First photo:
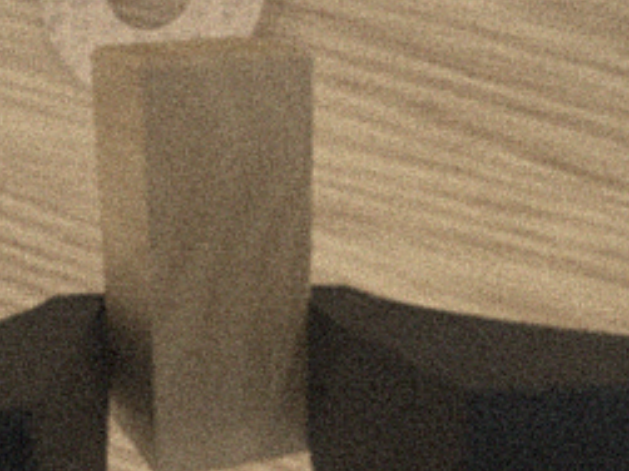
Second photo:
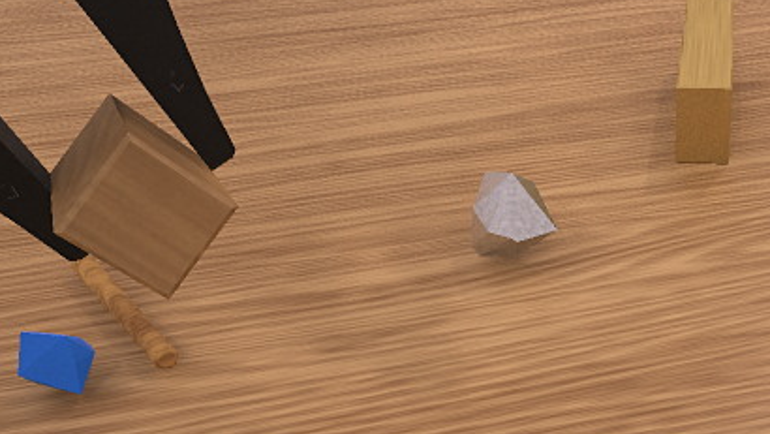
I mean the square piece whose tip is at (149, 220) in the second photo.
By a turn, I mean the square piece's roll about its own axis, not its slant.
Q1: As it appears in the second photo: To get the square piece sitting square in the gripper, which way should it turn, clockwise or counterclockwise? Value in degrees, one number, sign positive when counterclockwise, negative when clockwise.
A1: -18.3
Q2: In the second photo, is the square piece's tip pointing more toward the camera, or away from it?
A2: Toward
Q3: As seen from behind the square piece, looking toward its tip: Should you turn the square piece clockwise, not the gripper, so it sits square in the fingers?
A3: No
